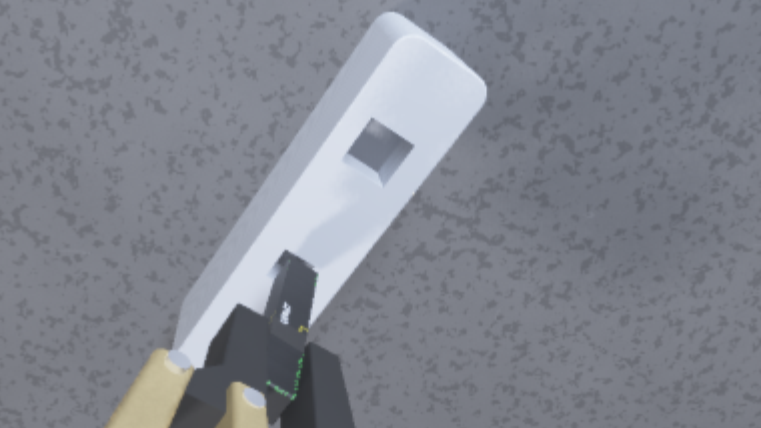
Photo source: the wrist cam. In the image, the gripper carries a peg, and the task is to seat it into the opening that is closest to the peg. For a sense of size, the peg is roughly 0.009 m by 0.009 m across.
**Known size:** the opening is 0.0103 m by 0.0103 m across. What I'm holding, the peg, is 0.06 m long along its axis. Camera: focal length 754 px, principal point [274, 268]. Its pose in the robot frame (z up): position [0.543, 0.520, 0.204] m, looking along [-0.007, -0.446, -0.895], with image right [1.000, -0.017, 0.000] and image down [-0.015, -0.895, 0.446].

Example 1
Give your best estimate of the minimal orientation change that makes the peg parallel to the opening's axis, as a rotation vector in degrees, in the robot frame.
[1, 8, 0]
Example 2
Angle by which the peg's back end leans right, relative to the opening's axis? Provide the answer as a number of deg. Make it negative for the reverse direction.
-8
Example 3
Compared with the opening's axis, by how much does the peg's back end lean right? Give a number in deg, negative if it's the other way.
-8
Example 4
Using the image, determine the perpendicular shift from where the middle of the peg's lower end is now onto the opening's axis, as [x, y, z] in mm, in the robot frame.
[-1.4, -3.2, 0.0]
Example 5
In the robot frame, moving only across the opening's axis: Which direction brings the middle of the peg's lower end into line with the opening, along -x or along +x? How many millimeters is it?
-x, 1 mm
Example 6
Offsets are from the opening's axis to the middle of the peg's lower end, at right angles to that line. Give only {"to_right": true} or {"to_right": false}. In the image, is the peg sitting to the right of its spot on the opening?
{"to_right": true}
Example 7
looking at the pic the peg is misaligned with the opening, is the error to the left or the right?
to the right
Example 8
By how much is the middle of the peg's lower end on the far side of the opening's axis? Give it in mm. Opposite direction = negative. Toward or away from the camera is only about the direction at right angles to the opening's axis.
-3
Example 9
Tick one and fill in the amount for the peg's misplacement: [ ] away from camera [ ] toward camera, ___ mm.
Toward camera, 3 mm
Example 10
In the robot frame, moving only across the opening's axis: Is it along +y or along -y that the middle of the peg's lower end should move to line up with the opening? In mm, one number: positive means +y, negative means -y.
-3
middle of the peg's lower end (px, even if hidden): [296, 275]
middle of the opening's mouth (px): [290, 271]
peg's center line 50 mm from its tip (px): [271, 375]
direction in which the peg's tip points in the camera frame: [0.13, -0.43, 0.89]
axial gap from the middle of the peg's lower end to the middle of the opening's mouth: 9 mm
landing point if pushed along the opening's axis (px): [295, 261]
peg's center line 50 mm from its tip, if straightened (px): [302, 380]
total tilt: 8°
